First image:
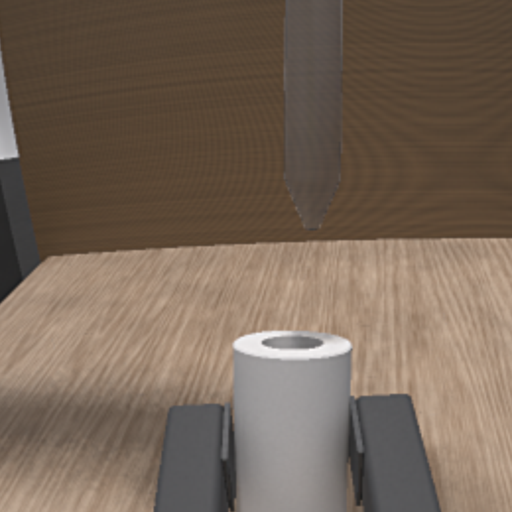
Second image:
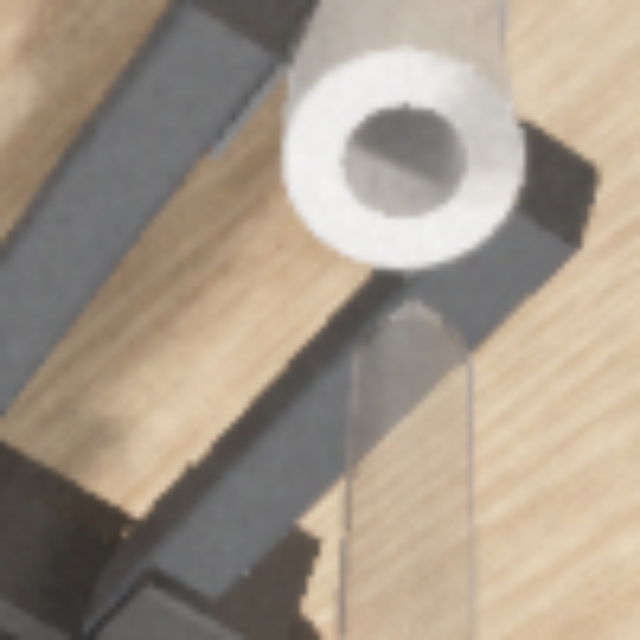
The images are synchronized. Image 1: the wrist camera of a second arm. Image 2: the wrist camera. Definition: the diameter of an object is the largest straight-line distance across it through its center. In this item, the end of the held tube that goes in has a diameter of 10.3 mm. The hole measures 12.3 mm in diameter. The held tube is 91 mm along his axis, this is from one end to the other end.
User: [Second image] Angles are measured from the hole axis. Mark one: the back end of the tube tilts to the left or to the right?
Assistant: left
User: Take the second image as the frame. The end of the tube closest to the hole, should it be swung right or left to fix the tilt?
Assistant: It should be swung left.
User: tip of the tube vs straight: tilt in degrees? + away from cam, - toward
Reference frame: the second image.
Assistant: -2°
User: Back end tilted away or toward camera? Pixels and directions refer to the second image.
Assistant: away
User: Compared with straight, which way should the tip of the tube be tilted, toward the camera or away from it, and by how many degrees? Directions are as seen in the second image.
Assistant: Away from the camera, 2°
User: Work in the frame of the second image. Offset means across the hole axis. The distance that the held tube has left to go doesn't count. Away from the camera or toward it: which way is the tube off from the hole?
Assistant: away
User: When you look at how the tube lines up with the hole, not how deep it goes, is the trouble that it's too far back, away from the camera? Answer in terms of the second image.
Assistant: Yes
